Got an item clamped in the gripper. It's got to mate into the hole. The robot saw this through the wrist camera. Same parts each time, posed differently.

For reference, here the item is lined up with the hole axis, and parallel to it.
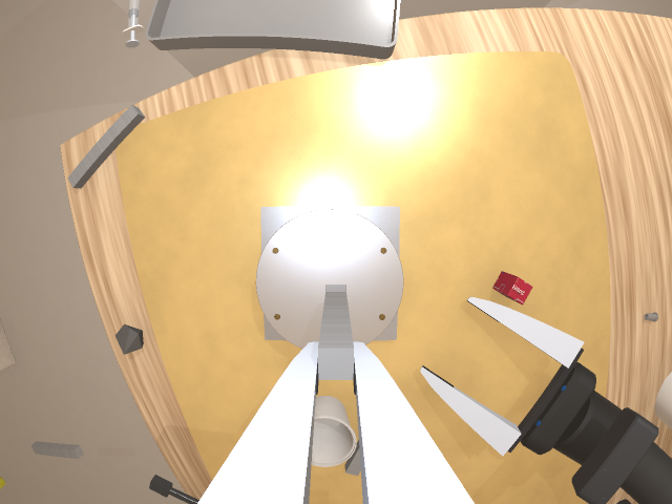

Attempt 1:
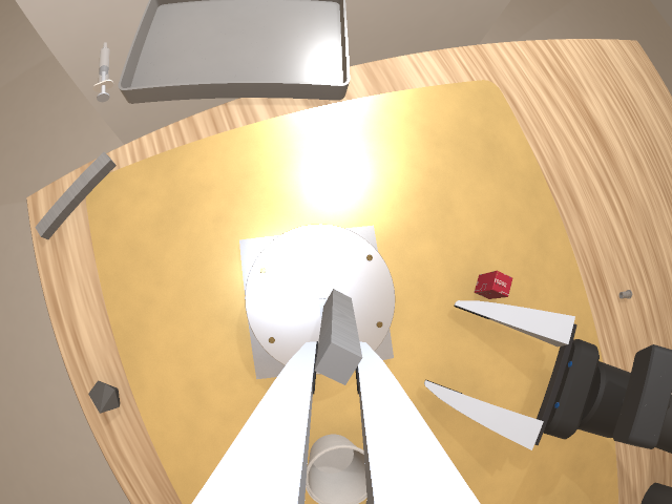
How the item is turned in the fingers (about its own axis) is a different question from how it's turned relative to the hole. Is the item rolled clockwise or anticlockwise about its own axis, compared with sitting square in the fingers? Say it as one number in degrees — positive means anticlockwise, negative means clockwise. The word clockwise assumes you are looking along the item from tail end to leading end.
-28
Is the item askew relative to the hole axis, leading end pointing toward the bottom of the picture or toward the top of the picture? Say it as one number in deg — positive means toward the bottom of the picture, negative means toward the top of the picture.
-16
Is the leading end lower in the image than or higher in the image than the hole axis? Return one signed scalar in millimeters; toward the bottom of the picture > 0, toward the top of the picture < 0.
-3
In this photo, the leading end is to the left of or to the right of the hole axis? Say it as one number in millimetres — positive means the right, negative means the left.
3
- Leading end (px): (337, 302)

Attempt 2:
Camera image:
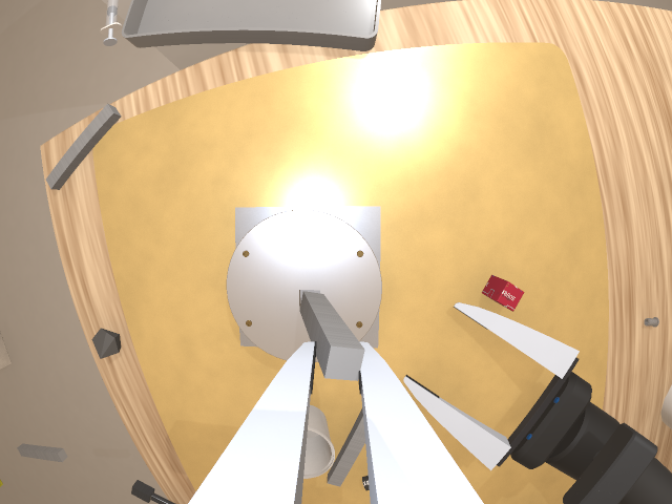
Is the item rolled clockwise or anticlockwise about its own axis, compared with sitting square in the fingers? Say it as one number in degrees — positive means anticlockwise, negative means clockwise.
-11
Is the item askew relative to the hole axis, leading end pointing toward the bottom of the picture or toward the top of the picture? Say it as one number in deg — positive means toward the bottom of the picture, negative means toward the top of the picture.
0
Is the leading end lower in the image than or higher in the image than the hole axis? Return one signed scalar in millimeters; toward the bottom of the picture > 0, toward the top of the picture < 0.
-1
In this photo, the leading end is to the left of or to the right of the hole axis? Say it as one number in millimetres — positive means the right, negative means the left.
2
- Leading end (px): (311, 302)

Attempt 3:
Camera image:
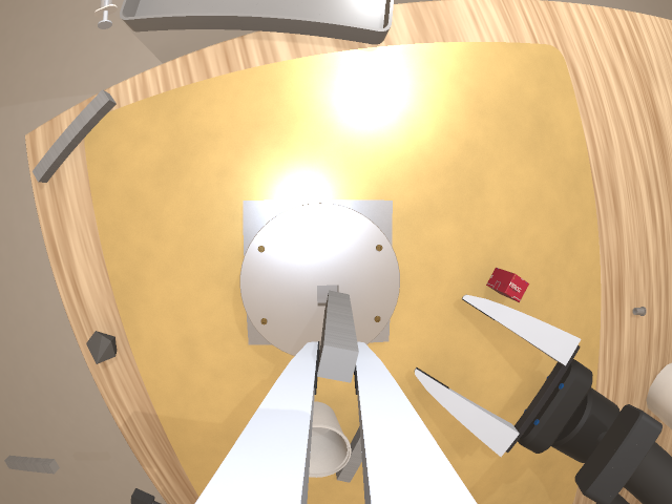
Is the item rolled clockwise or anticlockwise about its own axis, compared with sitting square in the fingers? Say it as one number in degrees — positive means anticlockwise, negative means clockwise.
-12
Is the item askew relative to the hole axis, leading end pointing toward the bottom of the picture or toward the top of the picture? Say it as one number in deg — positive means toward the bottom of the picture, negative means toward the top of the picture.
1
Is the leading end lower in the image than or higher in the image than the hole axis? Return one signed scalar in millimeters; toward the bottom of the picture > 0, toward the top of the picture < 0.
3
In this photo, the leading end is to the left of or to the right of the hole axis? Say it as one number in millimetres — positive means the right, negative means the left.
5
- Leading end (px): (336, 302)
